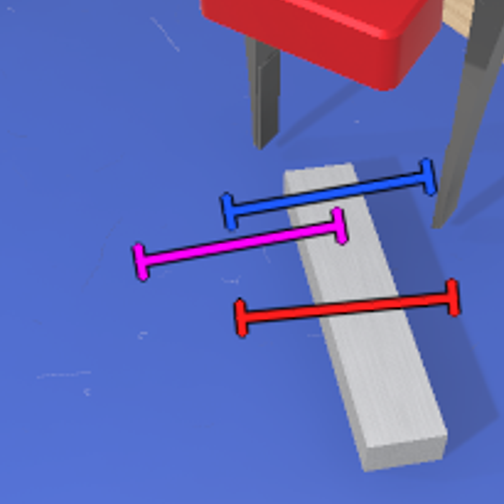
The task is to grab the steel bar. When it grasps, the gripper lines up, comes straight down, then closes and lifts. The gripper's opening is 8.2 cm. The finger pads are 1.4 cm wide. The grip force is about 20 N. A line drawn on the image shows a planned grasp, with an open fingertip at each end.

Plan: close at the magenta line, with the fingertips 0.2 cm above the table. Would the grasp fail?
Yes
